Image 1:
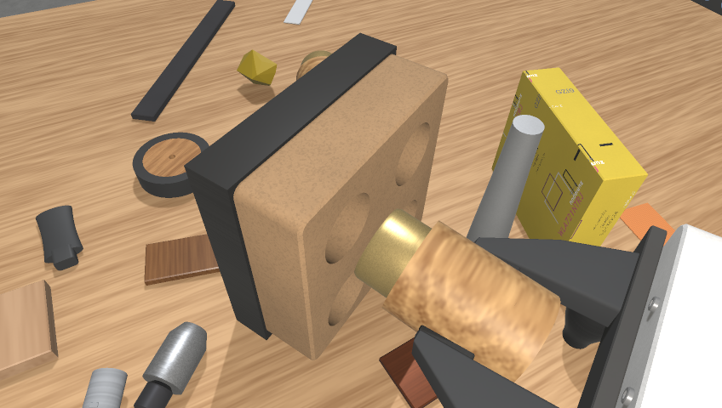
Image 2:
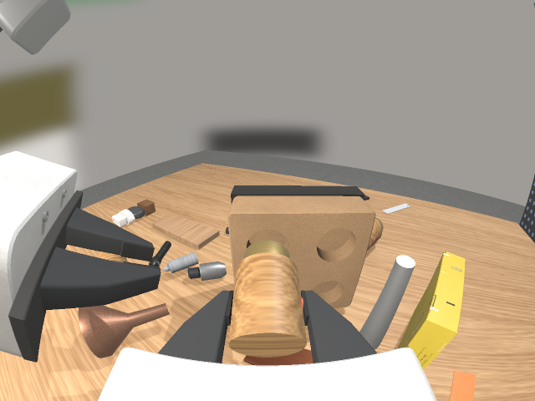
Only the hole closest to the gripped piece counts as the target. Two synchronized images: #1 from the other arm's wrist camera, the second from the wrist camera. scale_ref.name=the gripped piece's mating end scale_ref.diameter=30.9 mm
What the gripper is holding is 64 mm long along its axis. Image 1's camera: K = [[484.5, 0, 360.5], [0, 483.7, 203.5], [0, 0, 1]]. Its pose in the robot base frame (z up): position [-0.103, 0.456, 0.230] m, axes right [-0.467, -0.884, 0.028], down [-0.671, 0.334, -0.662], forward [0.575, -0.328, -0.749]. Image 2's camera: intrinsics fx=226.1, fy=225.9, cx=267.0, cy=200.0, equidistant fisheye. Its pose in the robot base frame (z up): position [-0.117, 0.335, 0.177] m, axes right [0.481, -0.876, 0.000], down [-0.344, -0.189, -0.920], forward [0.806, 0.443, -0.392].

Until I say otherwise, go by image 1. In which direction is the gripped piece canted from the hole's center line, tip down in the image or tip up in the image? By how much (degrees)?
5° up
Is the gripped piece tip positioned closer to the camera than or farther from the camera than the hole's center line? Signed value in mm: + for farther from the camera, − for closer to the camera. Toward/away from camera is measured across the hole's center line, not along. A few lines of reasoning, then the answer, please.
Image 1: tip at (376, 241), hole at (348, 228)
Image 2: tip at (266, 255), hole at (267, 247)
Let g be the gap along the axis, d the offset away from image 1's camera, and s the offset downward in image 1
s ≈ -0.8 mm
In image 1 it looks 11.6 mm out along the axis: 0.94 g + 0.35 d = 11.6
In image 2 it looks -0.8 mm across the axis (right is positive): 0.55 d - 0.83 s = -0.8
Solving: g = 13.3 mm, d = -2.7 mm
Final answer: -2.7
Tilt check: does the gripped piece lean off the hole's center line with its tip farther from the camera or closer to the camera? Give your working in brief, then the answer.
If it were straight, the gripped piece would be seen about 73° from end-on
It's seen about 82° from end-on
Its rear end leans 82 - 73 = 9° farther from the camera, so its tip points closer to the camera
Final answer: closer
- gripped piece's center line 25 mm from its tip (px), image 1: (432, 278)
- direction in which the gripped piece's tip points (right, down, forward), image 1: [-0.82, -0.54, 0.20]
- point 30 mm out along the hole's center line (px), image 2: (268, 274)
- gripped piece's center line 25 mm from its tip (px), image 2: (267, 285)
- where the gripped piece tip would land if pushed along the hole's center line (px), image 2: (266, 244)
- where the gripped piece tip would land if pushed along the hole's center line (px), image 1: (347, 225)
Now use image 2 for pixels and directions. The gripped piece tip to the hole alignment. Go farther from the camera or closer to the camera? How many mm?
2.7 mm farther
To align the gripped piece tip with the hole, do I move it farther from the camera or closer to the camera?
farther
